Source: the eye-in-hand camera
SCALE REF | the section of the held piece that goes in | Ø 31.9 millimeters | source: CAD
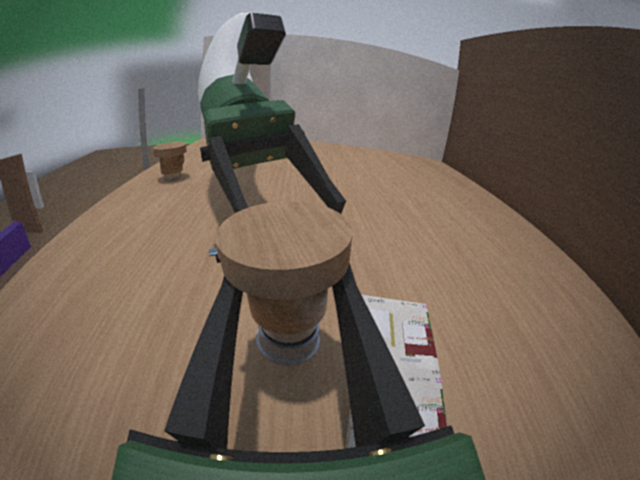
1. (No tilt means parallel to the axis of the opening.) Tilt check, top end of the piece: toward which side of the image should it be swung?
Right
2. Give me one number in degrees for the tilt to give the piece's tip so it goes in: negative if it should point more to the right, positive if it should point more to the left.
+5°
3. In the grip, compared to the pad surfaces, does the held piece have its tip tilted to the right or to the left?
Right
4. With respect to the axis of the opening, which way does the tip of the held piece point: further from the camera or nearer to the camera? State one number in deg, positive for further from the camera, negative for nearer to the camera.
-1
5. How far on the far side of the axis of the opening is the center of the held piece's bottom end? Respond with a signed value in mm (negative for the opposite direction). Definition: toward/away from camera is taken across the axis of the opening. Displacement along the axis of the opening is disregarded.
-7.1
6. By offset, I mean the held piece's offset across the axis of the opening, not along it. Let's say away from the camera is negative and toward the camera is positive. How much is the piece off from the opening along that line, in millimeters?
+7.1 mm
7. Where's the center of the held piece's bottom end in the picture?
(289, 321)
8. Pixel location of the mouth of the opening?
(289, 323)
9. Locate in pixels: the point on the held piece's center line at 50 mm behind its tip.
(284, 246)
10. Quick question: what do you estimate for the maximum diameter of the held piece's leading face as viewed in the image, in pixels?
54 px
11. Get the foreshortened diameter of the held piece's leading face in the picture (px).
40 px
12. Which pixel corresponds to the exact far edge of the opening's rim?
(290, 304)
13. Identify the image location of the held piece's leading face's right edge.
(316, 321)
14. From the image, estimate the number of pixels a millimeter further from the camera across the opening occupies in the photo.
1.2
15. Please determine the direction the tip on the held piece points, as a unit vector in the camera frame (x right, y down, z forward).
[0.00, 0.86, 0.50]
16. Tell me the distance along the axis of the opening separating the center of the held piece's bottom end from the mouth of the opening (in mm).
11.3 mm
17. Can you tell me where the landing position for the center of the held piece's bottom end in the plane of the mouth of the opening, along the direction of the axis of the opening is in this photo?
(288, 332)
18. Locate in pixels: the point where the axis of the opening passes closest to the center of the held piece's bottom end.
(289, 311)
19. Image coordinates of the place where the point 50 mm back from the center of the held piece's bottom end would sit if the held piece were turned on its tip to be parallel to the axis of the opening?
(294, 247)
